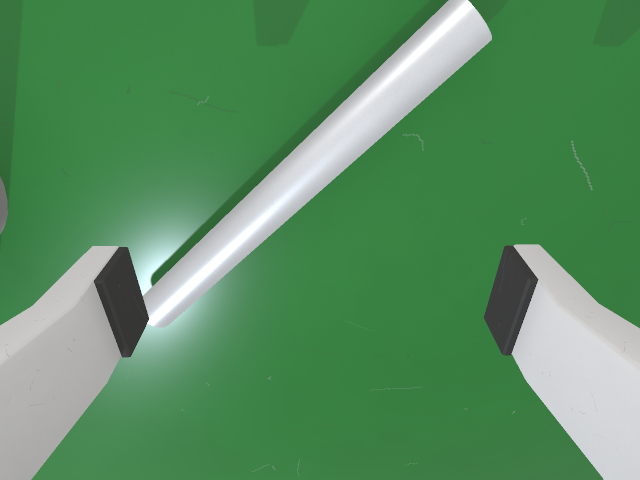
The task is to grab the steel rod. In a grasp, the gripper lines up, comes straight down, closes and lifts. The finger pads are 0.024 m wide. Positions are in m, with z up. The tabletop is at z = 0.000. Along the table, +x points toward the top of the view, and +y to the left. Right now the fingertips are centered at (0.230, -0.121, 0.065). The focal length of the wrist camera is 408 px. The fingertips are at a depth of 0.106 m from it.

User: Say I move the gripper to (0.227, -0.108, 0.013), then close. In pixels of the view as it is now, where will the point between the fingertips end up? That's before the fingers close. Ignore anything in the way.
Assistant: (281, 203)

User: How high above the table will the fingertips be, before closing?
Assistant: 0.013 m

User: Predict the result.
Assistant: It slips out of the fingers as they lift.
